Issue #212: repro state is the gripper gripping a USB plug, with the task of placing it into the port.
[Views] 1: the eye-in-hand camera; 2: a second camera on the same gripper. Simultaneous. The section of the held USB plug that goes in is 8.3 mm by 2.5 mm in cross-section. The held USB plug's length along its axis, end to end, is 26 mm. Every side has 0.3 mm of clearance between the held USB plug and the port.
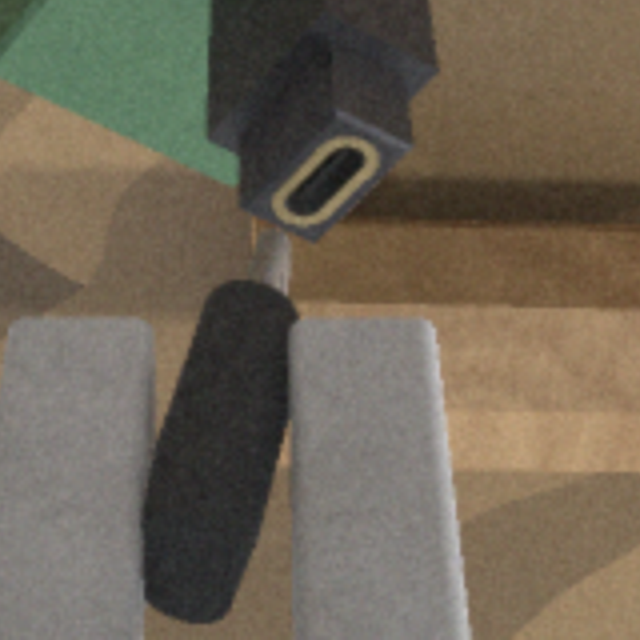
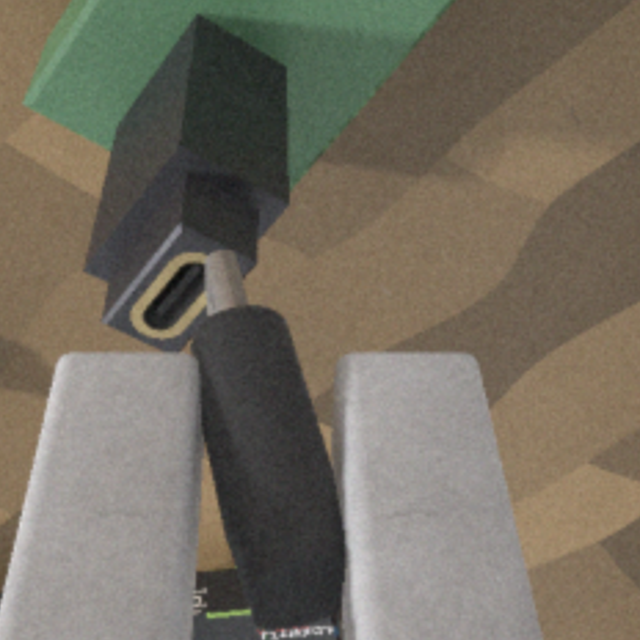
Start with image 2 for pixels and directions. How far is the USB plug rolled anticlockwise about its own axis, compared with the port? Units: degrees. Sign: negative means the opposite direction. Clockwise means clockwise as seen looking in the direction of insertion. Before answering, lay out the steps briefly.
Across its tip, its midline runs from x=205, y=285 to x=235, y=280
Matched to the port, that would run from x=207, y=279 to x=233, y=286
So it's rolled about 34° anticlockwise
Answer: 34

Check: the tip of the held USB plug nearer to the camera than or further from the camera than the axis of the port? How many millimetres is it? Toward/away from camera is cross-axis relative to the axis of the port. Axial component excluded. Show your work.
Image 2: tip at x=220, y=282, port at x=177, y=296
Image 1: tip at x=274, y=268, port at x=324, y=181
Let g be the gap along the axis, d the offset away from image 2's camera, and s the offset to the right in image 2
s ≈ 3.5 mm
In image 2 it looks -1.5 mm out along the axis: 0.67 g + 0.74 d - 0.02 s = -1.5
In image 1 it looks 6.2 mm out along the axis: 0.75 g - 0.65 d - 0.11 s = 6.2
Solving: g = 4.0 mm, d = -5.5 mm
Answer: Nearer, 5.5 mm

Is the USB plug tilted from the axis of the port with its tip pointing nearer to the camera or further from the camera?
Nearer

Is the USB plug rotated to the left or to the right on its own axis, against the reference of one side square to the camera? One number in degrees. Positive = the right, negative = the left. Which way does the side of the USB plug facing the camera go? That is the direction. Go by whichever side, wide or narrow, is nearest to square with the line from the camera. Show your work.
Across its tip, its midline runs from x=205, y=285 to x=235, y=280
Square to the camera, that would run from x=205, y=286 to x=235, y=278
So it's rolled about 9° to the right
Answer: 9

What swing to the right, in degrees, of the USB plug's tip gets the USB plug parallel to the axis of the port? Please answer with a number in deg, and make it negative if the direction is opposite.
14

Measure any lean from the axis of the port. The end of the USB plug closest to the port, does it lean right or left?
It leans left.

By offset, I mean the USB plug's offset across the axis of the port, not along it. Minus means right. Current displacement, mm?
-3.5 mm

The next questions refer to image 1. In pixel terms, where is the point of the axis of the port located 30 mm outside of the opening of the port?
x=345, y=567

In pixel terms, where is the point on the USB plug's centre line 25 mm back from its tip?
x=189, y=552

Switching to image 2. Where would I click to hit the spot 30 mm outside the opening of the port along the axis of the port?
x=140, y=617

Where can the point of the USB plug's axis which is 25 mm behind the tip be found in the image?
x=296, y=575

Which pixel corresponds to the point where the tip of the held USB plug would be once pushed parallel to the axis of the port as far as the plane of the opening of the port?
x=222, y=251

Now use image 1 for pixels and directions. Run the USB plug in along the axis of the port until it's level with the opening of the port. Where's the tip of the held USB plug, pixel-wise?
x=273, y=226

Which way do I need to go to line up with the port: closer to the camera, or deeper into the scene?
Closer to the camera.

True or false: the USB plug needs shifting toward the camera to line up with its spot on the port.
True
